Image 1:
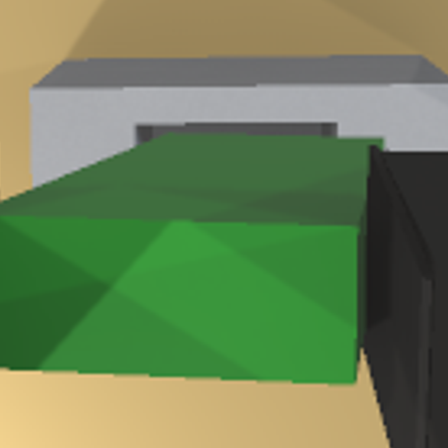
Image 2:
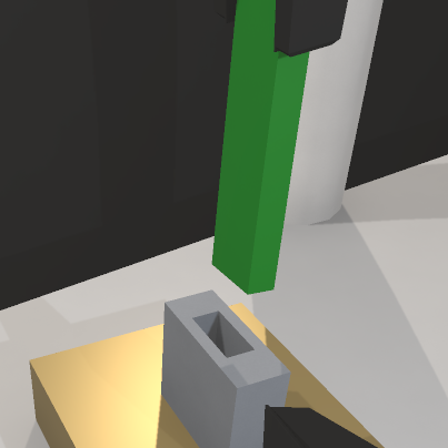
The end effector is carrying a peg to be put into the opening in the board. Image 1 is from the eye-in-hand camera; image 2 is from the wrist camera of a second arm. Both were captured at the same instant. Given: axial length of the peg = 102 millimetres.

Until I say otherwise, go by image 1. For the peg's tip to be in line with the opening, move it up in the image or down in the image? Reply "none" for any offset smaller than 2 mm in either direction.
down
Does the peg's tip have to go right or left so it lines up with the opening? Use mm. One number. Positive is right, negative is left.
-4.6
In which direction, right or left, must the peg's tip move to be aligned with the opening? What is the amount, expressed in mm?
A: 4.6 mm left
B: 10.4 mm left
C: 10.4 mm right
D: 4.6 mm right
A
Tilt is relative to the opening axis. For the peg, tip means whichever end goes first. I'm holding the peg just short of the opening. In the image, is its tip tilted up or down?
Down
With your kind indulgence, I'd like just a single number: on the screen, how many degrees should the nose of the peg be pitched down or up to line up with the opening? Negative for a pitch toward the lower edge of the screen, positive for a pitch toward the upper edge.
+3.8°
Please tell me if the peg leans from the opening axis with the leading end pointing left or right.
right
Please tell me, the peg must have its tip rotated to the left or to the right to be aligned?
To the left.
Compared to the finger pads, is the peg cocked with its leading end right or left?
right
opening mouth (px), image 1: x=236, y=166
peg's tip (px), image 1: x=274, y=177
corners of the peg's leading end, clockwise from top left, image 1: x=168, y=132, x=384, y=137, x=382, y=223, x=167, y=217
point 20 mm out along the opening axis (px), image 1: x=236, y=188
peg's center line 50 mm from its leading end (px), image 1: x=234, y=219
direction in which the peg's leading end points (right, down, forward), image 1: [0.17, -0.02, 0.99]
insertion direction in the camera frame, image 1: [0.07, -0.08, 0.99]
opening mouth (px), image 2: x=222, y=333
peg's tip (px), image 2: x=241, y=276
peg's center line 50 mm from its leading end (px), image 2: x=258, y=137
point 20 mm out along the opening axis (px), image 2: x=227, y=291
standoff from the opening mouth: 28.5 mm
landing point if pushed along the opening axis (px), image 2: x=234, y=338
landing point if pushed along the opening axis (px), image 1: x=270, y=147
